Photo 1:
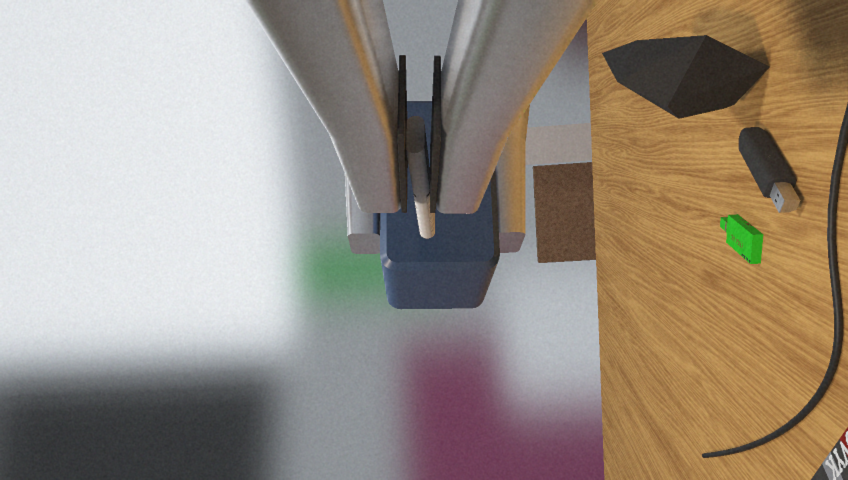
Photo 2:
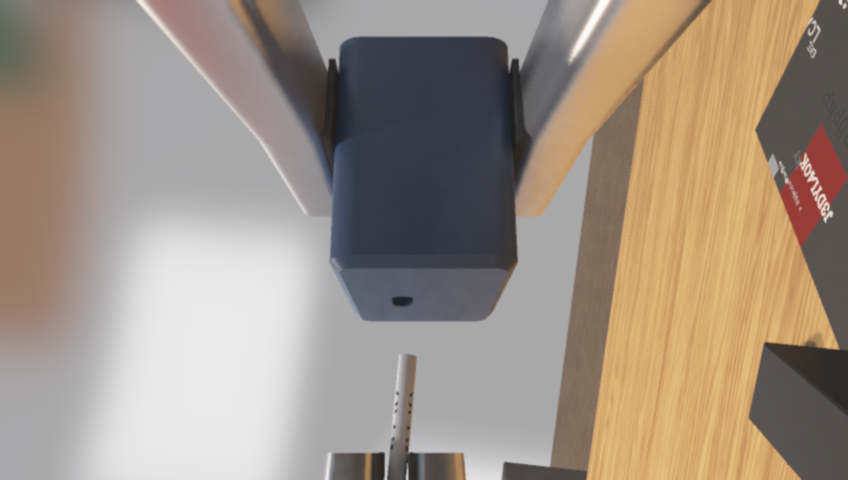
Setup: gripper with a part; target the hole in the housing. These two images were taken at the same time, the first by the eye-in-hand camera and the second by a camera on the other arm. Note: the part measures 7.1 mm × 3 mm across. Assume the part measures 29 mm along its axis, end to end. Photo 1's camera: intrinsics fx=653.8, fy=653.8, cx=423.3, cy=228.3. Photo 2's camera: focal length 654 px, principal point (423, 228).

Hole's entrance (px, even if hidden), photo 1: (423, 185)
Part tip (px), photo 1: (427, 222)
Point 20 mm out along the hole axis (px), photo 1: (424, 139)
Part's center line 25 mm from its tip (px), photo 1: (417, 148)
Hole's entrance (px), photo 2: (402, 301)
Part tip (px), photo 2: (407, 359)
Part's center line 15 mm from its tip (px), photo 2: (399, 452)
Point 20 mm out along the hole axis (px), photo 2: (401, 435)
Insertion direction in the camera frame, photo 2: [0.00, -0.95, 0.32]
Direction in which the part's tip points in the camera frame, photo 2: [0.08, -0.90, 0.42]
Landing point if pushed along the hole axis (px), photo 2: (408, 315)
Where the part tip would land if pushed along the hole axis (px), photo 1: (426, 235)
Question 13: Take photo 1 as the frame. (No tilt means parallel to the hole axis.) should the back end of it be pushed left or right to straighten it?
right
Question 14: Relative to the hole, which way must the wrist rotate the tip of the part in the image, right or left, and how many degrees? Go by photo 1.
Left, 5 degrees
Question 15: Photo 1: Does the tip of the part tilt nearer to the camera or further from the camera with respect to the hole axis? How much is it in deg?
Nearer, 7°
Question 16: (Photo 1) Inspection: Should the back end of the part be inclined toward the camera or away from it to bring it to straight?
The back end should be inclined 7° toward the camera.
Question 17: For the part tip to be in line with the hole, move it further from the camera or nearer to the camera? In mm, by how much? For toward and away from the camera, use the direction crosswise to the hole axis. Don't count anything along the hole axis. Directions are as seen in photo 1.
Further, 11 mm
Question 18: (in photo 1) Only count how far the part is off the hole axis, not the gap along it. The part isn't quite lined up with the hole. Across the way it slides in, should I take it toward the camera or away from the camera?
away
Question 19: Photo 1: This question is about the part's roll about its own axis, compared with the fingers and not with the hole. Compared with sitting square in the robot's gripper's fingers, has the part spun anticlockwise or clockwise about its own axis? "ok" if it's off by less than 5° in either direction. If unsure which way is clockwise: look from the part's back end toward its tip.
ok
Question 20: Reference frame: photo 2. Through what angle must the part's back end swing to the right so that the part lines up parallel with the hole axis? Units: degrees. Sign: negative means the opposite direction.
5
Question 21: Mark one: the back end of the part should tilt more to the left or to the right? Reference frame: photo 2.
right
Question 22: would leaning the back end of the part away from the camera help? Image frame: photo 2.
yes
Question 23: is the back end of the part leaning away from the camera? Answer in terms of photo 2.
no
